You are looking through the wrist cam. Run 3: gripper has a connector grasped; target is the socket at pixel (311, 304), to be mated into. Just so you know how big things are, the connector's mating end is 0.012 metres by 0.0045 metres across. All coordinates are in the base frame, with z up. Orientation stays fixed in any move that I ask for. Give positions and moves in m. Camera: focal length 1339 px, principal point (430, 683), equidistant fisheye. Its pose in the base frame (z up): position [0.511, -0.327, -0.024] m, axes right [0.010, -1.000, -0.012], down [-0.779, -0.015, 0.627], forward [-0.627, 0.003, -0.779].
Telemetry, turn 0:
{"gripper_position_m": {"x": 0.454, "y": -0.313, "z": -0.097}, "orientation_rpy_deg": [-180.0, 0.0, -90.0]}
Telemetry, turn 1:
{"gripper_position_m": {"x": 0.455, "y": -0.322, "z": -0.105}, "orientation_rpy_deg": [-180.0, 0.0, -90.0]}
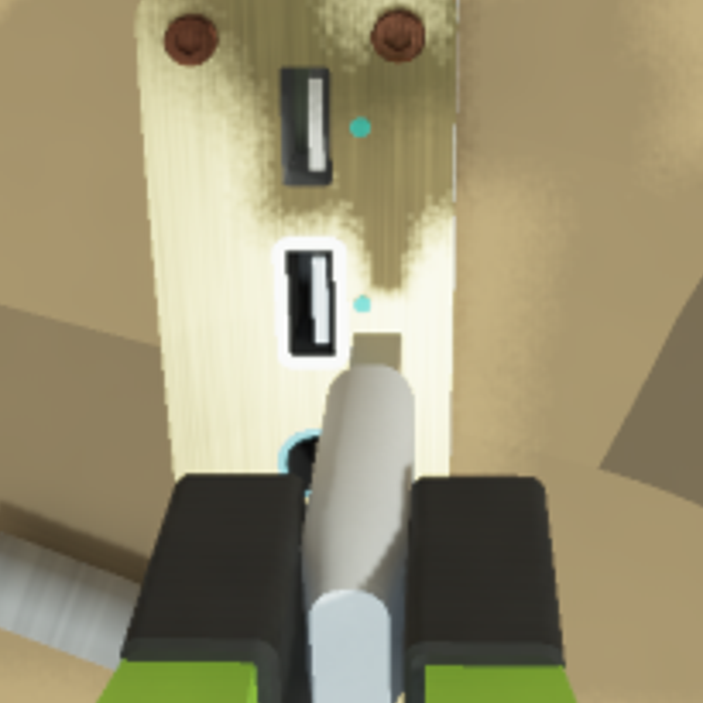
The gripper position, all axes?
{"x": 0.455, "y": -0.322, "z": -0.105}

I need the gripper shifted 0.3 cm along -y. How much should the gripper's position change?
{"x": 0.000, "y": -0.003, "z": 0.000}

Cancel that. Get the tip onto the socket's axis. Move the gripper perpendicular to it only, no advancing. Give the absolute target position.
{"x": 0.456, "y": -0.314, "z": -0.105}
